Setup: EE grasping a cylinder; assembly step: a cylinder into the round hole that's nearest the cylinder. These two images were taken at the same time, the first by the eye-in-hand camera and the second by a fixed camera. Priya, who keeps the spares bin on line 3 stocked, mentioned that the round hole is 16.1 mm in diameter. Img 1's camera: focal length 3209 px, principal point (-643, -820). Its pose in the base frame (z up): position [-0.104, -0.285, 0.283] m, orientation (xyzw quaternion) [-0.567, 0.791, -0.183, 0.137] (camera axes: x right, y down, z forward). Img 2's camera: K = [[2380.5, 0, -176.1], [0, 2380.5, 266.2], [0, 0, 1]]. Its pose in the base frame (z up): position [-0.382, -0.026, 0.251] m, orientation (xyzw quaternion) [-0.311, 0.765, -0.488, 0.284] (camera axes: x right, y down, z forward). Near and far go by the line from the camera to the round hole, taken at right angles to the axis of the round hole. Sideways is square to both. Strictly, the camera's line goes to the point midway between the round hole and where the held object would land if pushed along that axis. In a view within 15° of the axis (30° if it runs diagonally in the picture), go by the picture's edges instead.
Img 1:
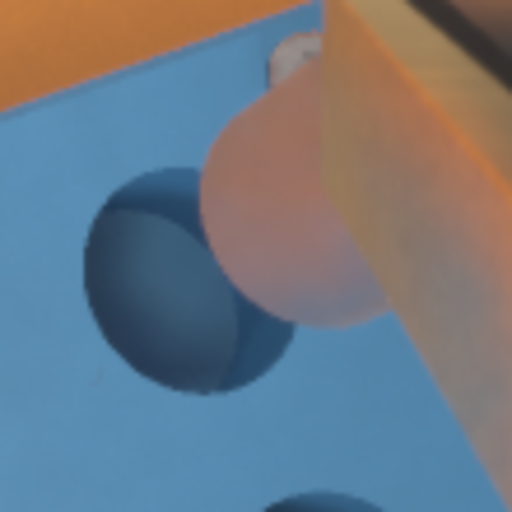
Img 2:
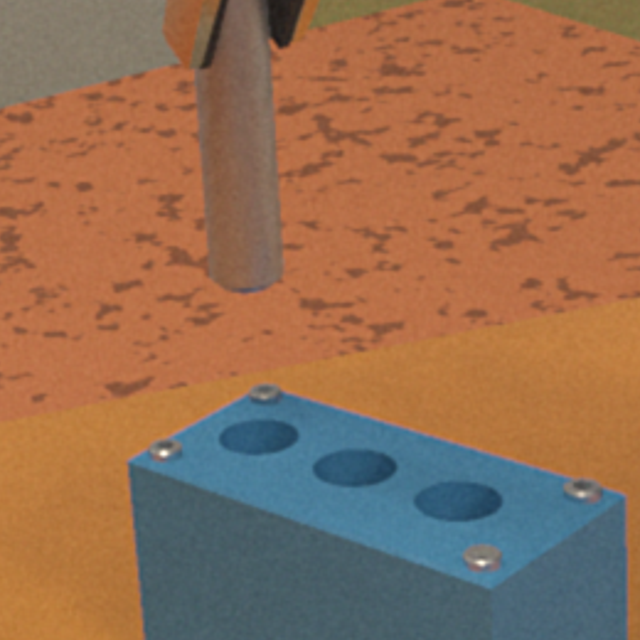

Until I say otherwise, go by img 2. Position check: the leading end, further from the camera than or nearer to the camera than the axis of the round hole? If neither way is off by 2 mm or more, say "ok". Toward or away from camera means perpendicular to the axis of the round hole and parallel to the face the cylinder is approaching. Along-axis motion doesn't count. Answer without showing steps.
ok
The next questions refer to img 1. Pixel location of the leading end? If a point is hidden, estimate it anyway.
(305, 214)
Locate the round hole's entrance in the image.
(191, 279)
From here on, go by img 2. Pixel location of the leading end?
(247, 283)
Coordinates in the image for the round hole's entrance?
(258, 436)
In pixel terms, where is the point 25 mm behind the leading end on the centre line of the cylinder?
(239, 163)
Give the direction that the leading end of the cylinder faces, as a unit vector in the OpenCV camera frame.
[0.13, 0.92, 0.37]
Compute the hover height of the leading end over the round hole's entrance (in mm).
34
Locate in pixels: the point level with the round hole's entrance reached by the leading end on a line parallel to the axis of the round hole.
(258, 438)
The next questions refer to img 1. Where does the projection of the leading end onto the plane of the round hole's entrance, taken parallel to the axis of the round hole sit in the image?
(188, 286)
